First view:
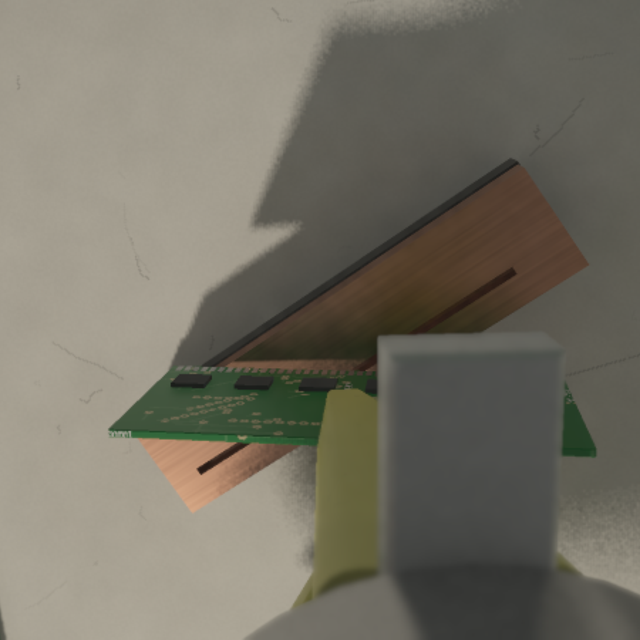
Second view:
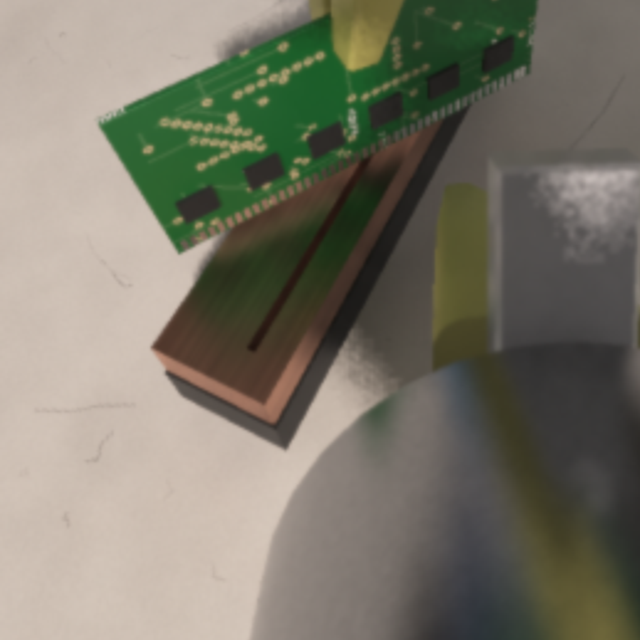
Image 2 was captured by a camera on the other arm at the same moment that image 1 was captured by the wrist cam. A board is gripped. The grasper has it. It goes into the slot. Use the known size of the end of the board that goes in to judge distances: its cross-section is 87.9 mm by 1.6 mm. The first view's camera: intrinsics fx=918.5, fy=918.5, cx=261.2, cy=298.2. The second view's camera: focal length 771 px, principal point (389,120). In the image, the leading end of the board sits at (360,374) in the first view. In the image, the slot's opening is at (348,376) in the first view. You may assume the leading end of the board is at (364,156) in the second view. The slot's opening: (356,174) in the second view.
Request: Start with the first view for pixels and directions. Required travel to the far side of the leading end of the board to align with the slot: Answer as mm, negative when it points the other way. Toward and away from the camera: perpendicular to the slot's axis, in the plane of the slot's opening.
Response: 2
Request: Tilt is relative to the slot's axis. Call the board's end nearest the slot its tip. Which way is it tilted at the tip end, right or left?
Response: right
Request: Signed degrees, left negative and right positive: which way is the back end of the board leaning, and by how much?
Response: -2°
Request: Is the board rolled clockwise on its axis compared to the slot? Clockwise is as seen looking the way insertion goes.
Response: yes
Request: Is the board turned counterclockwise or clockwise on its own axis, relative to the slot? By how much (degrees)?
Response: clockwise, 34°
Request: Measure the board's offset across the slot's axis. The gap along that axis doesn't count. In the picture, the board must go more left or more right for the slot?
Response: More left
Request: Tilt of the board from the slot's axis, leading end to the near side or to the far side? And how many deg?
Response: 0°
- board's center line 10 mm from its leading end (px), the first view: (357,386)
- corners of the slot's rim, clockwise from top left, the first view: (201,465), (505,271), (510,278), (206,471)
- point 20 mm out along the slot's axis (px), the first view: (343,402)
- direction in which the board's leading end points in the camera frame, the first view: [0.19, -0.20, 0.96]
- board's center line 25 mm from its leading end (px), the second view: (351,83)
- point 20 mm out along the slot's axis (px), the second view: (350,119)
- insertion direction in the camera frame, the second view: [0.03, 0.62, 0.79]
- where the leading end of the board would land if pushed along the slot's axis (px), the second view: (364,164)
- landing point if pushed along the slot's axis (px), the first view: (361,370)
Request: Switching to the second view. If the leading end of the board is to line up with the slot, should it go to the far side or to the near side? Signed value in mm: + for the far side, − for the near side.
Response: -3
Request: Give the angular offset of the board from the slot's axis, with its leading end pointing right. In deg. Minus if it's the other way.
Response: 2
